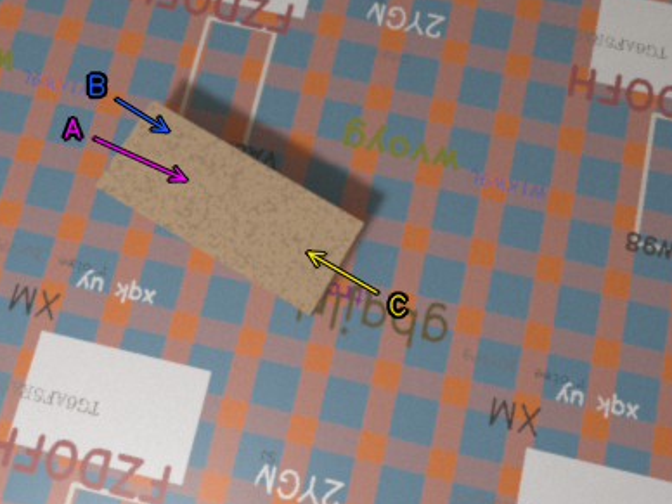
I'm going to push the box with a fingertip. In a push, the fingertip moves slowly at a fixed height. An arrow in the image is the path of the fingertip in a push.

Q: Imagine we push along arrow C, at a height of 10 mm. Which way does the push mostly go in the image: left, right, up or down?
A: left

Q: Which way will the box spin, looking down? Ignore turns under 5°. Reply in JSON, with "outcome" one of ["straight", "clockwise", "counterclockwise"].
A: {"outcome": "straight"}
